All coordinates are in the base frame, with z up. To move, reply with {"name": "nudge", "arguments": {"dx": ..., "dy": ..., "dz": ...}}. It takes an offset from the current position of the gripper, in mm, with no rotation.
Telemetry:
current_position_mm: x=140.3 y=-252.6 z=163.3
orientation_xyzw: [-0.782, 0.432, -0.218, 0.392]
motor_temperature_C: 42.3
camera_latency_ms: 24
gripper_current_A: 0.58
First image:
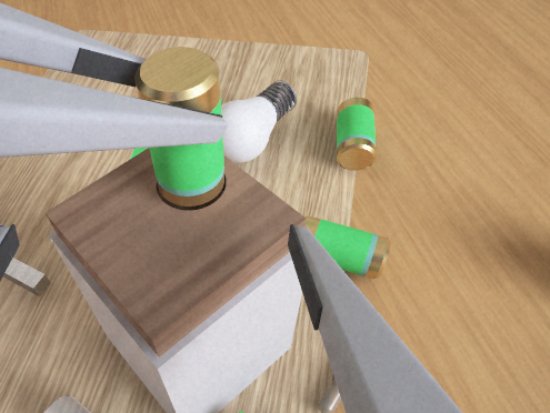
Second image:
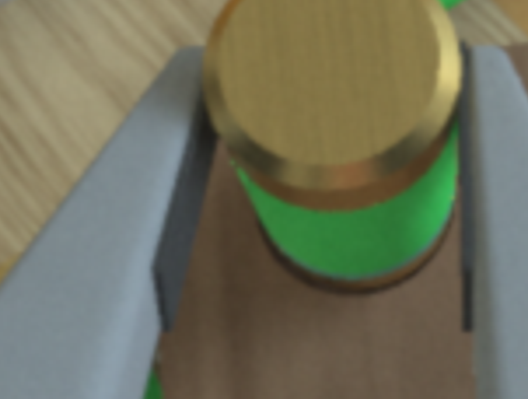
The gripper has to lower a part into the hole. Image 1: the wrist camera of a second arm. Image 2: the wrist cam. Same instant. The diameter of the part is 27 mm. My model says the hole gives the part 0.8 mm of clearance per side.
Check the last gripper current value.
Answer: 0.58 A
